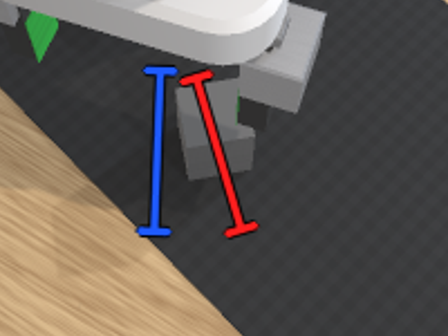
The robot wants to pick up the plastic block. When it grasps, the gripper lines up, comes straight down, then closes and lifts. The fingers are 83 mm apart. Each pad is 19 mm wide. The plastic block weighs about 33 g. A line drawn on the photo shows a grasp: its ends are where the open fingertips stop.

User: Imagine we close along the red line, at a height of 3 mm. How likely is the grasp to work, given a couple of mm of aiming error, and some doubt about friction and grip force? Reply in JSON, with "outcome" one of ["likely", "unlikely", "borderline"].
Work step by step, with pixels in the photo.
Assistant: Open fingertips: (196, 77) and (241, 229)
Way in: clear.
The fingers overlap it by 36 mm from their tips.
Width at the pads: 31 mm
Once gripped, the pads press on it head-on.
Weight: about 33 g
Center of mass: (214, 130), 1 mm horizontally from the middle of where it's gripped
The pads can hold that.
Answer: {"outcome": "likely"}
